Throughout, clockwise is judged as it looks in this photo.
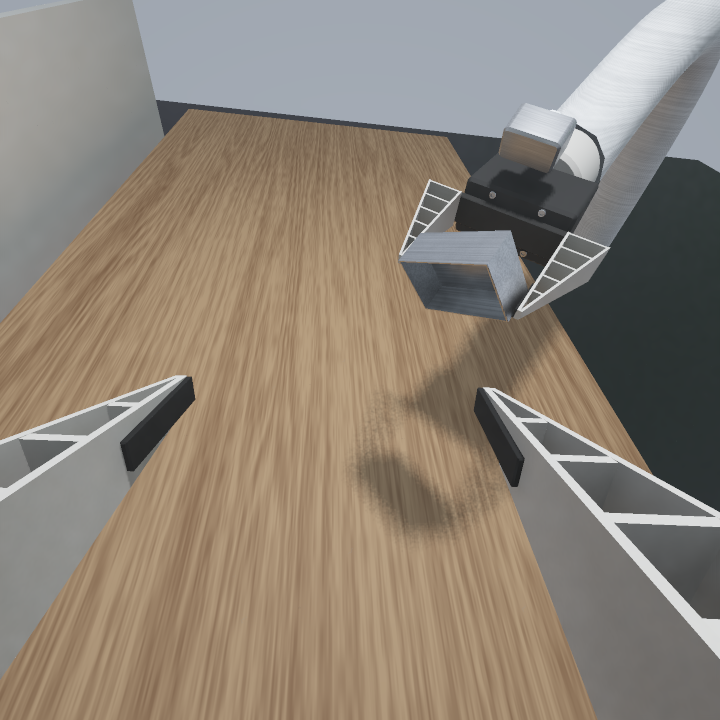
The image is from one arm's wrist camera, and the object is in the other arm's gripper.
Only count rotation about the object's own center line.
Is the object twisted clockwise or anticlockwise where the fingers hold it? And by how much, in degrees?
anticlockwise, 29 deg
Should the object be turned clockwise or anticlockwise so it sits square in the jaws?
clockwise
